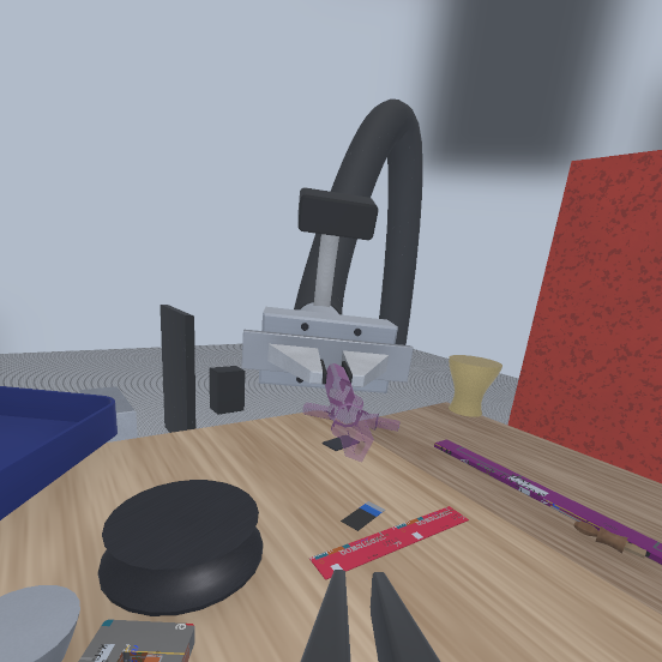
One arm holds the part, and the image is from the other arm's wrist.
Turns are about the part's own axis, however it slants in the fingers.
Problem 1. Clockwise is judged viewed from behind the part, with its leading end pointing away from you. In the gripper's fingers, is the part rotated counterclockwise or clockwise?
Counterclockwise
